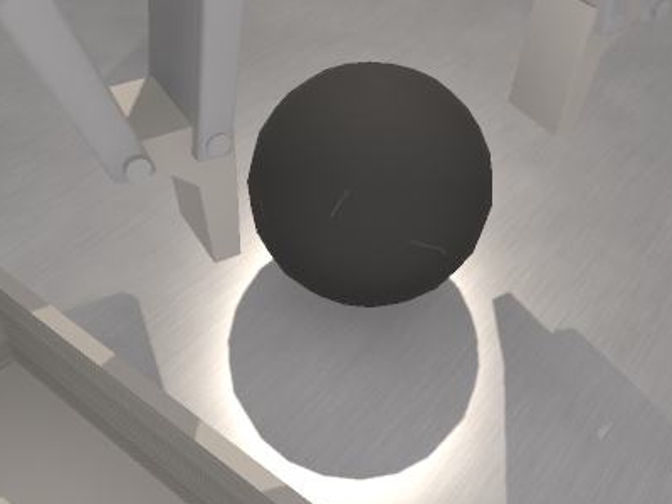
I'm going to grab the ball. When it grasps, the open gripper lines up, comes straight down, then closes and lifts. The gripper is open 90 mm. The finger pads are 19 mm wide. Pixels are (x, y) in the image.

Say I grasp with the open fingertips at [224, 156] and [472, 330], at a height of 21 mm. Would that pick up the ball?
Yes.
